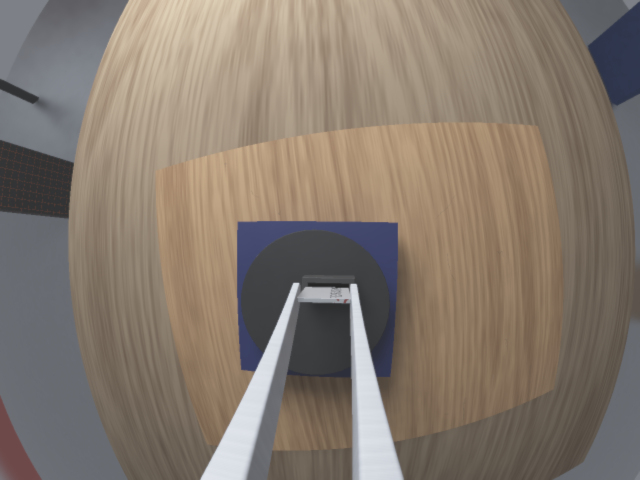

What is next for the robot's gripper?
It's lined up and straight, so slide it straight in.
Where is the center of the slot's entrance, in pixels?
(328, 286)
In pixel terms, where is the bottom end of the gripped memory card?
(326, 289)
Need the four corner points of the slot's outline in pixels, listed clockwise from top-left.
(308, 283), (349, 284), (349, 289), (308, 288)
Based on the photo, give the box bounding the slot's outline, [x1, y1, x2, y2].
[308, 283, 349, 289]
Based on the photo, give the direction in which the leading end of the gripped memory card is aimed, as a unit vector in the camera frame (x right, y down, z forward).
[0.06, 0.01, 1.00]
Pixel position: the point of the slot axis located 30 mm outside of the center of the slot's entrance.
(326, 295)
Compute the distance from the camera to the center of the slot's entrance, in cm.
16.5 cm
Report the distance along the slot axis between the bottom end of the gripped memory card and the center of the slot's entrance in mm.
Can't tell exactly from nearly end-on: about 1 to 19 mm. A side view would help.
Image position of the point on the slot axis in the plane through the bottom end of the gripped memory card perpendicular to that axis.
(327, 289)
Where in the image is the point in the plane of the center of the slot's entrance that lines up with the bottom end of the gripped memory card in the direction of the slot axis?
(327, 285)
